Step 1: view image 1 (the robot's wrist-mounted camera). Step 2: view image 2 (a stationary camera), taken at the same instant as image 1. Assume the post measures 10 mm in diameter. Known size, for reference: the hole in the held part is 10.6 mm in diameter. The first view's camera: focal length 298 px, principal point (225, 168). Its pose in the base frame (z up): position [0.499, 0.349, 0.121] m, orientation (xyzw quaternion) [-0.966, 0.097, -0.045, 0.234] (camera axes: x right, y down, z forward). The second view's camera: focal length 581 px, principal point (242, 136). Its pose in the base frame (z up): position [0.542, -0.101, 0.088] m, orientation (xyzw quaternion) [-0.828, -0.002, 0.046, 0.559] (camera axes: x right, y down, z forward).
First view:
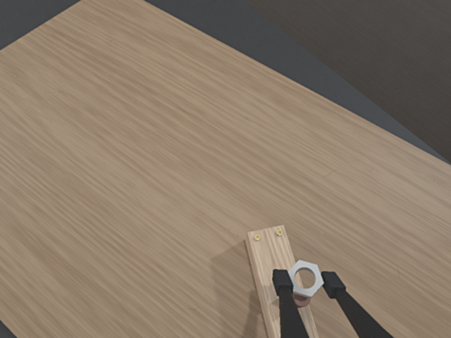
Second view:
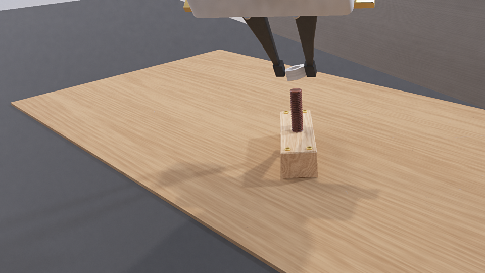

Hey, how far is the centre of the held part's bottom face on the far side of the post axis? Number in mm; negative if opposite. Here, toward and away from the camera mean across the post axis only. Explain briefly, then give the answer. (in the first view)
The first view: leading end at (304, 280), post at (302, 297)
The second view: leading end at (297, 77), post at (295, 89)
Let g be the gap along the axis, d the offset away from the first view's camera, and s the offset downward in the first view
s ≈ -7.3 mm
In the first view it looks 4.3 mm out along the axis: 0.28 g + 0.96 d + 0.07 s = 4.3
In the second view it looks 9.9 mm out along the axis: 0.95 g + 0.04 d - 0.3 s = 9.9
Solving: g = 8.0 mm, d = 2.7 mm
So: 2.7
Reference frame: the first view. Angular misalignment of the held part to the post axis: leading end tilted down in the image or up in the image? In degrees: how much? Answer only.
6° down
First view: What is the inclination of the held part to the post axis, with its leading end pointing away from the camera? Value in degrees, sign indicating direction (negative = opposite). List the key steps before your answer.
Leading end at (304, 280)
10 mm back along its center line: (305, 277)
If it were straight, that would be at (310, 277)
The difference has a component of 4.0 px toward the camera
At about 1.88 px/mm, that's 4.0 / 1.88 = 2.1 mm
Its rear end leans asin(2.1 / 10) = 12° that way, so its leading end points away from the camera
So: 12
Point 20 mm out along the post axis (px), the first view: (313, 293)
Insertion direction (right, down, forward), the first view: [-0.04, 0.46, 0.89]
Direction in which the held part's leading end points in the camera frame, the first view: [0.19, 0.47, 0.86]
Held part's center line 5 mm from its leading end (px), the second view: (295, 71)
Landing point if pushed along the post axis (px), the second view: (297, 86)
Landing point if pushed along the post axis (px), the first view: (300, 282)
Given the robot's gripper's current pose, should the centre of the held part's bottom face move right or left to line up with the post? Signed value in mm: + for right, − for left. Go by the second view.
-1.6
